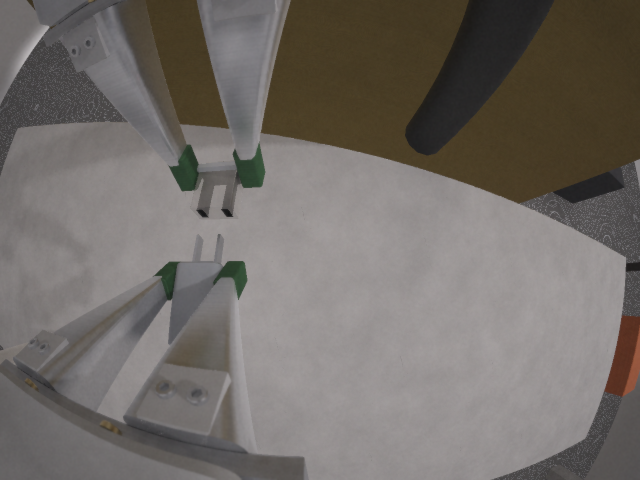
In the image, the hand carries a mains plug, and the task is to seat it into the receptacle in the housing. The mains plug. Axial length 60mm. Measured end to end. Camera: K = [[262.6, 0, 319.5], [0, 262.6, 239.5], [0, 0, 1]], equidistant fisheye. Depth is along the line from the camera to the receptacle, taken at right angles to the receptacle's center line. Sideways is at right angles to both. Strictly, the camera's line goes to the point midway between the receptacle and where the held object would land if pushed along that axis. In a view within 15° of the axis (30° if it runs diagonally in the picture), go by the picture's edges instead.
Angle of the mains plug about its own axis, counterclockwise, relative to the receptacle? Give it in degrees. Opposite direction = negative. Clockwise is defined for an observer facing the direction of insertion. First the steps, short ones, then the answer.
Across its tip, its midline runs from x=199, y=236 to x=222, y=236
Matched to the receptacle, that would run from x=199, y=236 to x=222, y=236
So it's rolled about 0°
Final answer: 0
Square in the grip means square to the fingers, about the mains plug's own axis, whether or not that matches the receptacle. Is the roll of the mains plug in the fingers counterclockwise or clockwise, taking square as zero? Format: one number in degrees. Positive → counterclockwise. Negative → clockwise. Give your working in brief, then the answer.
Across its tip, its midline runs from x=199, y=236 to x=222, y=236
Square in the fingers, that would run from x=199, y=236 to x=222, y=236
So it's rolled about 0°
Final answer: 0
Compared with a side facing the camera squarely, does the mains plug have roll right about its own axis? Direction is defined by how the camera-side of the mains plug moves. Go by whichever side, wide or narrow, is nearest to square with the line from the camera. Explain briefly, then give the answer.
Across its tip, its midline runs from x=199, y=236 to x=222, y=236
Square to the camera, that would run from x=198, y=234 to x=223, y=238
So it's rolled about 26° left
Final answer: No
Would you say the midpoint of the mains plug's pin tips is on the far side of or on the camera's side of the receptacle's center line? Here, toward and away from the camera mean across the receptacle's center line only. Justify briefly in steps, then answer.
Tip at x=210, y=236, receptacle at x=214, y=213
Gap along the axis ≈ 2.4 mm
Pushed straight in, it lands at x=211, y=232
Its miss has a component of 19.0 px away from the camera
Scale that way ≈ 0.75 px/mm
Offset = 19.0 / 0.75 = 25.3 mm
Final answer: Far side
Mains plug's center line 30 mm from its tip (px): x=203, y=290
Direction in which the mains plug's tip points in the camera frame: [-0.02, -0.90, 0.43]
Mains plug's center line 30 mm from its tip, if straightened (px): x=203, y=291
